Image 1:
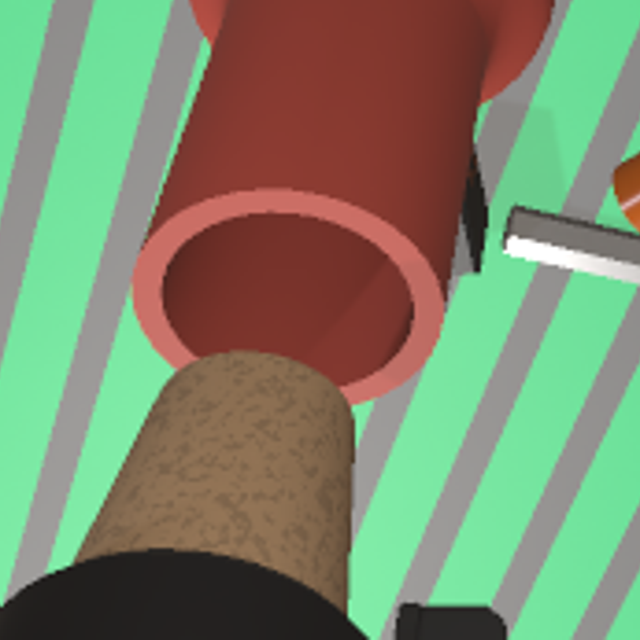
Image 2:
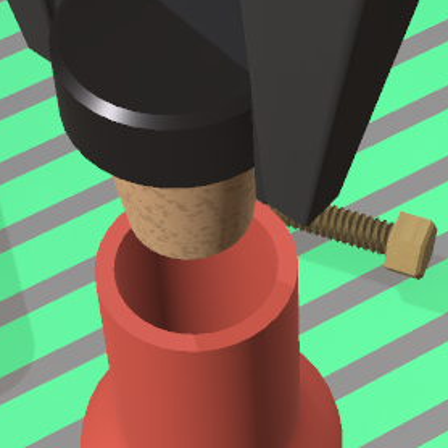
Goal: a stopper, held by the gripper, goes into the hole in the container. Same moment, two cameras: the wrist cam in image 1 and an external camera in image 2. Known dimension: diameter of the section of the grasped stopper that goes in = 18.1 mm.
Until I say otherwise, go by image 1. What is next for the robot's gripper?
It's lined up and straight, so slide it straight in.
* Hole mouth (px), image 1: (288, 304)
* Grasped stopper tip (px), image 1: (255, 421)
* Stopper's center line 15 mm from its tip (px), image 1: (203, 618)
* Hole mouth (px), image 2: (196, 264)
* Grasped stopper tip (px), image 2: (190, 207)
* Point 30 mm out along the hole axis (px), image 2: (181, 94)
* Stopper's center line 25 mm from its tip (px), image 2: (177, 56)
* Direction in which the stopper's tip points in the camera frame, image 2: [0.06, 0.67, 0.74]
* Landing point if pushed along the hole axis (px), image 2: (195, 263)
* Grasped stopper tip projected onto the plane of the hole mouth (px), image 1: (286, 303)
